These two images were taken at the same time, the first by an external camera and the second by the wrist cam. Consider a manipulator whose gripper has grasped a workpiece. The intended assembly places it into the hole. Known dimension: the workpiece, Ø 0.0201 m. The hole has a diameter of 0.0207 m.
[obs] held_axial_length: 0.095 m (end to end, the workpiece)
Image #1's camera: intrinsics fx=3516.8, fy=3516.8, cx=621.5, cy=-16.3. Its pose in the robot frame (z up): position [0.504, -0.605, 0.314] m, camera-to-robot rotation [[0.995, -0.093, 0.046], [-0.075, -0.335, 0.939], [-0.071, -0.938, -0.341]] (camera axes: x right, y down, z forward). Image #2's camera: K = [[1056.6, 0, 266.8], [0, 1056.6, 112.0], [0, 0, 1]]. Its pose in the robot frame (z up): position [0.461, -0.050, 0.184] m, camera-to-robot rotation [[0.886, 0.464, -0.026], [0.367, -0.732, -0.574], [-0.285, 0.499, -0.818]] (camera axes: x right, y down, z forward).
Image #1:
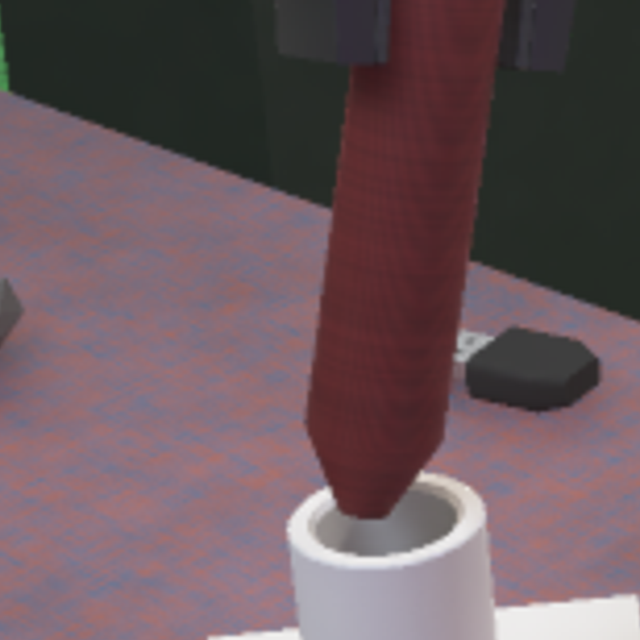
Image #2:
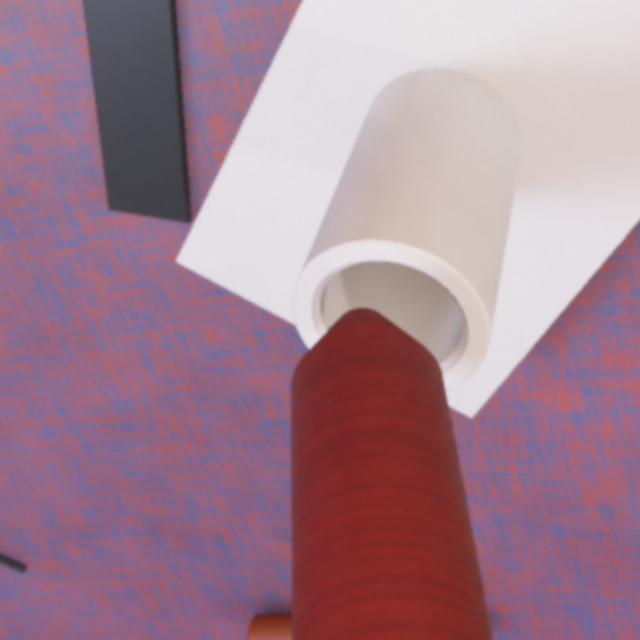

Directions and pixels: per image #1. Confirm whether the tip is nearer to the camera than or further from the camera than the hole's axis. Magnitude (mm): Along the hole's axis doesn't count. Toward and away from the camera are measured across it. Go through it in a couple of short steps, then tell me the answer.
Image #1: tip at (363, 510), hole at (386, 517)
Image #2: tip at (361, 328), hole at (388, 323)
Let g be the gap along the axis, d the offset away from image #1's camera, and s the offset to the right in image #1
s ≈ -3.2 mm
In image #1 it looks 1.3 mm out along the axis: 0.88 g + 0.47 d = 1.3
In image #2 it looks 1.9 mm out along the axis: 0.68 g - 0.72 d + 0.15 s = 1.9
Solving: g = 2.2 mm, d = -1.3 mm
=> 1.3 mm nearer

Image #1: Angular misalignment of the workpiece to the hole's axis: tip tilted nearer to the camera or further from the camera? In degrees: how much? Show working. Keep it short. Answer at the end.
If it were straight, the workpiece would be seen about 62° from end-on
It's seen about 71° from end-on
Its rear end leans 71 - 62 = 9° further from the camera, so its tip points nearer to the camera
=> 9° nearer

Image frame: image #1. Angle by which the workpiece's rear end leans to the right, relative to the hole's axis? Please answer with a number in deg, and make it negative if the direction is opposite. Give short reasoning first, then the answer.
Tip at (363, 510)
50 mm back along its center line: (409, 174)
If it were straight, that would be at (328, 191)
The difference has a component of 82.5 px to the right
At about 7.16 px/mm, that's 82.5 / 7.16 = 11.5 mm
Its rear end leans asin(11.5 / 50) = 13° that way, so its tip points to the left
=> 13

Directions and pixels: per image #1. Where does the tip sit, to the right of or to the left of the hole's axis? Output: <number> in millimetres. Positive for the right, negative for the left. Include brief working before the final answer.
Tip at (363, 510), hole at (386, 517)
Gap along the axis ≈ 2.1 mm
Pushed straight in, it lands at (364, 524)
Its miss has a component of 22.1 px to the left
Scale that way ≈ 6.96 px/mm
Offset = 22.1 / 6.96 = 3.2 mm
=> -3.2
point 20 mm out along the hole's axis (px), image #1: (372, 393)
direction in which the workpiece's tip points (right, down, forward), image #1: [-0.14, 0.98, 0.17]
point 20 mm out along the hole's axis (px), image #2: (358, 427)
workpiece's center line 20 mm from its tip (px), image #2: (371, 432)
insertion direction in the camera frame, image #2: [0.29, -0.50, 0.82]
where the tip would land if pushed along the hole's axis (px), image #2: (364, 318)
